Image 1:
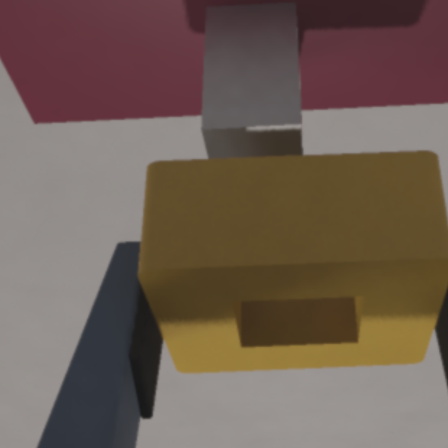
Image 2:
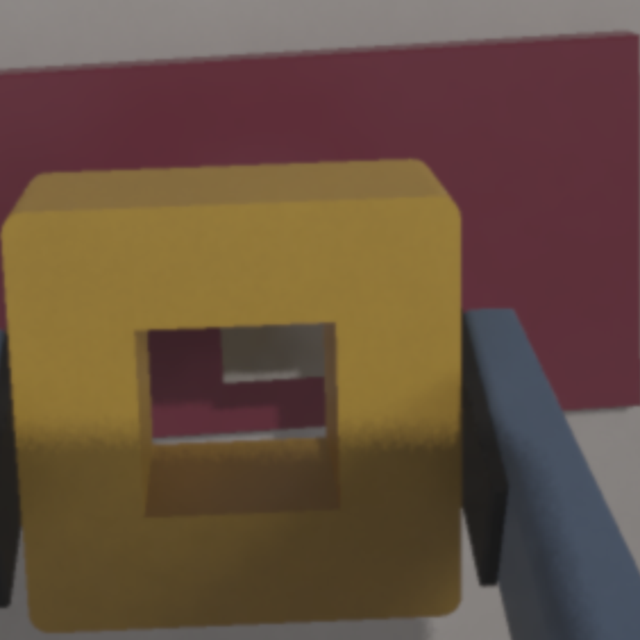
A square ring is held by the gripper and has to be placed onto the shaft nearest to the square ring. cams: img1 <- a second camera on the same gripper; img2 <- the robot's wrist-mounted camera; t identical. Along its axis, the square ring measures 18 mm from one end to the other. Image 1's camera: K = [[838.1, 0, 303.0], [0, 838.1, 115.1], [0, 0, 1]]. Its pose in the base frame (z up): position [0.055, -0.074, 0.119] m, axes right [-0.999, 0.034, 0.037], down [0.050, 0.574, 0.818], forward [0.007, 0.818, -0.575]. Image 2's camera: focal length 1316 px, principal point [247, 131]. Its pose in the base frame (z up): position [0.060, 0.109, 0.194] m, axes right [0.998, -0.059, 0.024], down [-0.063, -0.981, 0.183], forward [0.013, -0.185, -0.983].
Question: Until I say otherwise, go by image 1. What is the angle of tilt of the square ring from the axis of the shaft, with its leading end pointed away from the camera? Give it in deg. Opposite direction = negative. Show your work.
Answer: Leading end at [295, 223]
10 mm back along its center line: [297, 277]
If it were straight, that would be at [297, 277]
The difference has a component of 0.0 px farther from the camera
At about 2.5 px/mm, that's 0.0 / 2.5 = 0.0 mm
Its back end leans asin(0.0 / 10) = 0° that way
So: 0
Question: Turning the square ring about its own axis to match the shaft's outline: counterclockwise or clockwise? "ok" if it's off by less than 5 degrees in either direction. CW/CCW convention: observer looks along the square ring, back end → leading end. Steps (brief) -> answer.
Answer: Across its leading end, its midline runs from [165, 228] to [423, 218]
Matched to the shaft, that would run from [166, 230] to [424, 217]
So it's rolled about 1° clockwise
So: ok
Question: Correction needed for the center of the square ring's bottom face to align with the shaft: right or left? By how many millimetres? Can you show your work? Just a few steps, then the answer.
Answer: Leading end at [295, 223], shaft at [255, 153]
Gap along the axis ≈ 14.9 mm
Pushed straight on, it lands at [292, 151]
Its miss has a component of 37.6 px right
Scale that way ≈ 5.43 px/mm
Offset = 37.6 / 5.43 = 6.9 mm
So: 6.9 mm left
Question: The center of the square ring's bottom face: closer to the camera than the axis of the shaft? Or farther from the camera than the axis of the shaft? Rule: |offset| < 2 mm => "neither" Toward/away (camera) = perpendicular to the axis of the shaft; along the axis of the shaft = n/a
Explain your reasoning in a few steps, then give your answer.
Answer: Image 1: leading end at [295, 223], shaft at [255, 153]
Image 2: leading end at [236, 358], shaft at [289, 311]
Let g be the gap along the axis, d the offset away from image 1's camera, and s the offset to the right in image 1
s ≈ 6.9 mm
In image 1 it looks 12.2 mm out along the axis: 0.84 g + 0.54 d - 0.01 s = 12.2
In image 2 it looks 4.1 mm out along the axis: 0.32 g - 0.93 d - 0.16 s = 4.1
Solving: g = 14.9 mm, d = -0.5 mm
So: neither
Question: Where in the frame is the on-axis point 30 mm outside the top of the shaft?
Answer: [255, 308]
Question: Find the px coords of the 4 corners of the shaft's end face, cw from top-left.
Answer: [201, 129], [300, 124], [304, 176], [213, 180]
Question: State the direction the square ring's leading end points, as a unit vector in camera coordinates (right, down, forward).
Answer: [-0.04, -0.82, 0.57]
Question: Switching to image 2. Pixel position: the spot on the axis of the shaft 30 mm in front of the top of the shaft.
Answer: [305, 404]
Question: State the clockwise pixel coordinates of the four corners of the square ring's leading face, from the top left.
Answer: [26, 173], [430, 158], [434, 532], [51, 548]
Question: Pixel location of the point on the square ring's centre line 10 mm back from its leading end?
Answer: [237, 391]
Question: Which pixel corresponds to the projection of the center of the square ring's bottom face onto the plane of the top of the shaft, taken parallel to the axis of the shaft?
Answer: [234, 316]
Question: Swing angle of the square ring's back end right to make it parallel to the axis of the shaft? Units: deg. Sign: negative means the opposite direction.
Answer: 0
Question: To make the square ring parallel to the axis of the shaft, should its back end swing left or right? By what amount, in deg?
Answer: 0 degrees
